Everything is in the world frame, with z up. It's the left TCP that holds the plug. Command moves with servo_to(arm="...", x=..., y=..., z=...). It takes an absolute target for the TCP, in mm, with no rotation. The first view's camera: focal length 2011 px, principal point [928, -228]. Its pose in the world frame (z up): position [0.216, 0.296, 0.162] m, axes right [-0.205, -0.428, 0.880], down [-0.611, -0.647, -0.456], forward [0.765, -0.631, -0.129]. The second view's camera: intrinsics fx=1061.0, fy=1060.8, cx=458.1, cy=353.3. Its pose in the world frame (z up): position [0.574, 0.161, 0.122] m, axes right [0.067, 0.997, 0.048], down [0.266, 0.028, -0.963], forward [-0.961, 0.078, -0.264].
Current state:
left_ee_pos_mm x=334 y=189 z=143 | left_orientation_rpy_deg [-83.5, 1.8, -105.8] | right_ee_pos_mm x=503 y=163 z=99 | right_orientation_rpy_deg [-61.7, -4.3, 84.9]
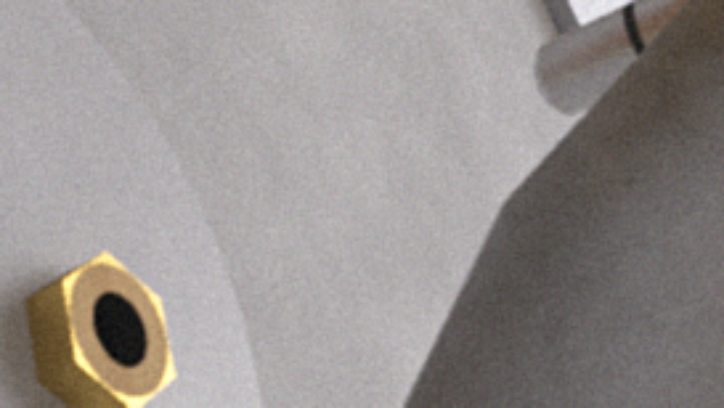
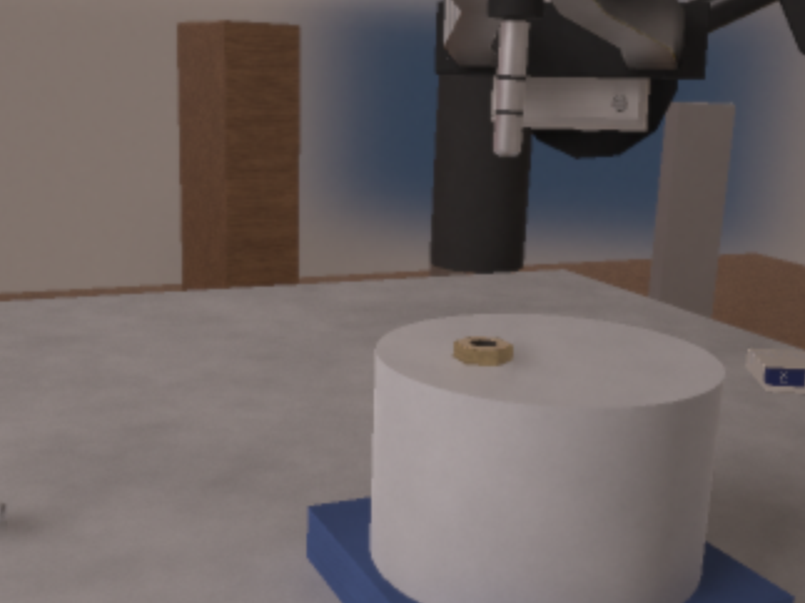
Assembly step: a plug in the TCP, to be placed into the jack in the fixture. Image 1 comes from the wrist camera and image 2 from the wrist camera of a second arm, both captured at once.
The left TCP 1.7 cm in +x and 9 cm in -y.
servo_to(arm="left", x=351, y=99, z=143)
